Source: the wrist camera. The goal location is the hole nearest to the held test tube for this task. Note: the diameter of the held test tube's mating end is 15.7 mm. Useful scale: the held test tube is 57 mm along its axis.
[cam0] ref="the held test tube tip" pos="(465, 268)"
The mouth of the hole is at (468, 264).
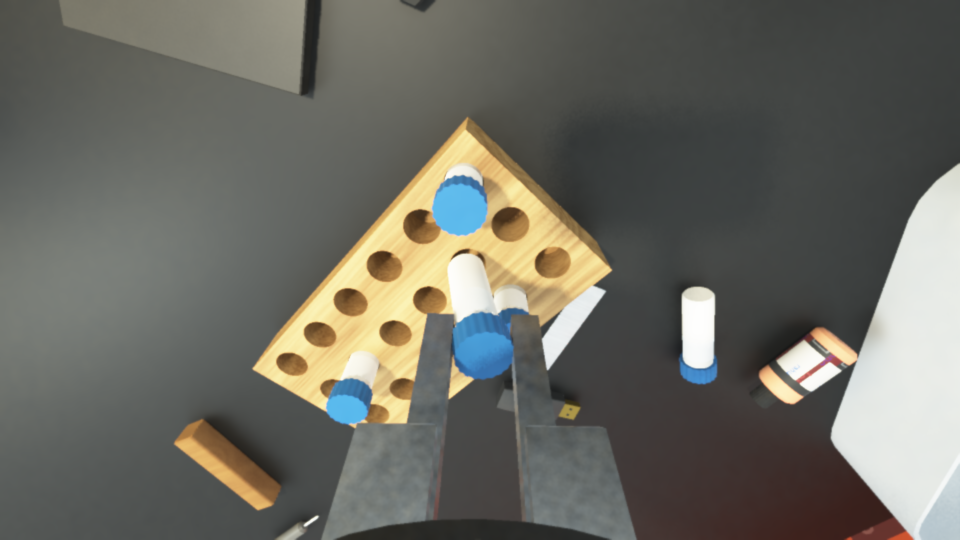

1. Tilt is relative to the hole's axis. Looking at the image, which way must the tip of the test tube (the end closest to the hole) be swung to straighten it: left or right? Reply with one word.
right
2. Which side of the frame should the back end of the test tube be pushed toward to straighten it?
Left
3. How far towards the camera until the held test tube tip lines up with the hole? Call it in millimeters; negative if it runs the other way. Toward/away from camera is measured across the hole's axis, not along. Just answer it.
-4
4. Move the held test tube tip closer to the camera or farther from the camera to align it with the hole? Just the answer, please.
farther
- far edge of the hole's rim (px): (466, 280)
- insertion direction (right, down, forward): [0.01, -0.49, 0.87]
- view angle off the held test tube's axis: 30°
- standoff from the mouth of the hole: 11 mm
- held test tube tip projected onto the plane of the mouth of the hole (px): (466, 257)
